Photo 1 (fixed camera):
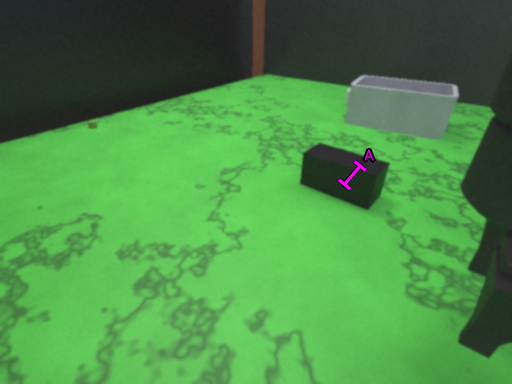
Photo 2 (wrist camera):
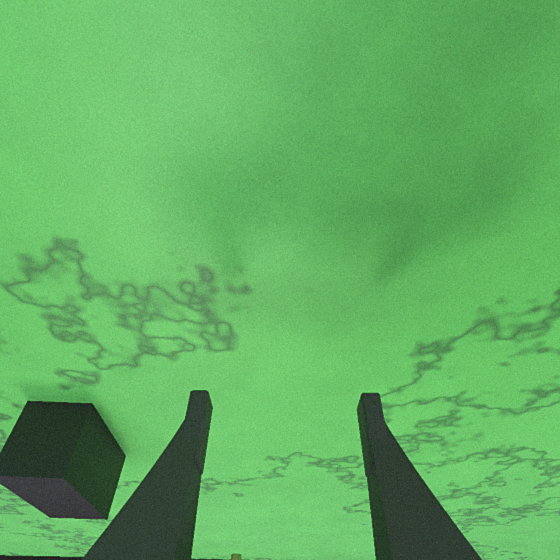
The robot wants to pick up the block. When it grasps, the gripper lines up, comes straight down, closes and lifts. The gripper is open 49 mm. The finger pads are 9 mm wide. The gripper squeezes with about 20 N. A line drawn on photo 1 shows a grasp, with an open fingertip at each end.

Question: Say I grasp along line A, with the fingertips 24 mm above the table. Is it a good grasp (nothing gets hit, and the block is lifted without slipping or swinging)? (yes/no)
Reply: yes

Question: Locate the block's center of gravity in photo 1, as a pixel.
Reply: (342, 174)
